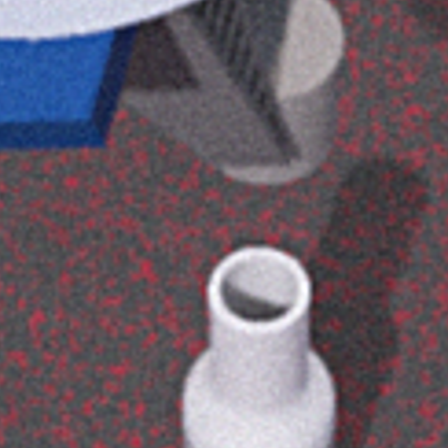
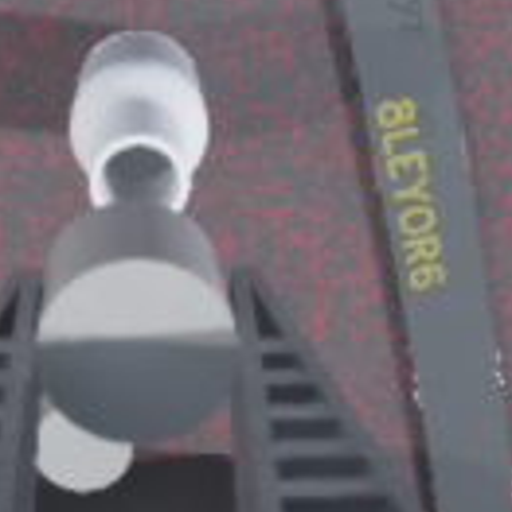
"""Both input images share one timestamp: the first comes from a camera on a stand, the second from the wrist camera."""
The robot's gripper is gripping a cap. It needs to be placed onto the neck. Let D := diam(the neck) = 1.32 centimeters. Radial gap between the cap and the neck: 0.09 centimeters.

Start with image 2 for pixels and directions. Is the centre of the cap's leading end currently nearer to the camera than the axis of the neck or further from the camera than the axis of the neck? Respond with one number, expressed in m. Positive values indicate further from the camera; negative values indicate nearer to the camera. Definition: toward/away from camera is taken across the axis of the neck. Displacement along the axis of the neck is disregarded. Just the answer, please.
-0.001
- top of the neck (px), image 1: (259, 289)
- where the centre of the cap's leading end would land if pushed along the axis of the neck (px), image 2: (133, 179)
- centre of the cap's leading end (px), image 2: (132, 281)
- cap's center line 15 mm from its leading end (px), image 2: (136, 338)
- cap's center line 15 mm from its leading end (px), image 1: (268, 56)
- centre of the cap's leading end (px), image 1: (265, 124)

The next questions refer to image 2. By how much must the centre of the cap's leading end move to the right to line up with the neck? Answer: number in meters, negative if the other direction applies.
0.001

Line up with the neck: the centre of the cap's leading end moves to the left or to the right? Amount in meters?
right, 0.001 m
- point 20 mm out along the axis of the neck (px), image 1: (259, 203)

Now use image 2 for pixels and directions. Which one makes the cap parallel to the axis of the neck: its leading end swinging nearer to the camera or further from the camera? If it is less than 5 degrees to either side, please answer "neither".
neither
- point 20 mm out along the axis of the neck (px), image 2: (139, 233)
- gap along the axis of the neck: 0.036 m
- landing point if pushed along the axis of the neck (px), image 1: (264, 285)

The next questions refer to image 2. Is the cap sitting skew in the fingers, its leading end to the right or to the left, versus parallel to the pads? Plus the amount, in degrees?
left, 1 degree
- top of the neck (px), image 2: (139, 183)

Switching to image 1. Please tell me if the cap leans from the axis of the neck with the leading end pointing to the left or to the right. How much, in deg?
left, 1 degree
